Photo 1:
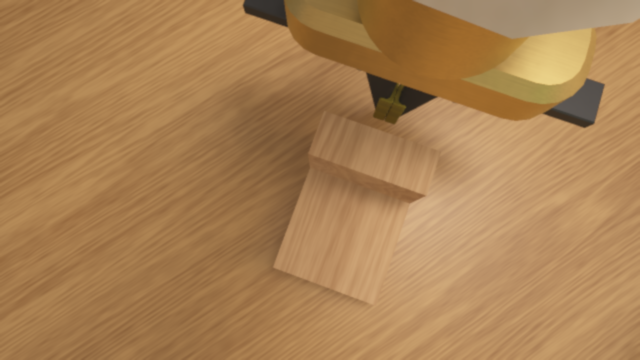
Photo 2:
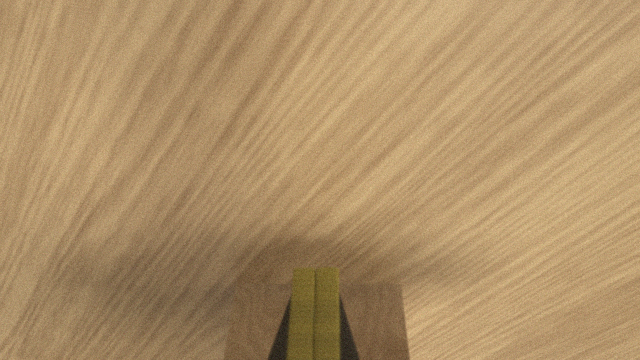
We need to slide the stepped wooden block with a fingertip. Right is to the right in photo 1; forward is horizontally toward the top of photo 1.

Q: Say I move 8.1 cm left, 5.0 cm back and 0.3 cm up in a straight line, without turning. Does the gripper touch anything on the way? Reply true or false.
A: true
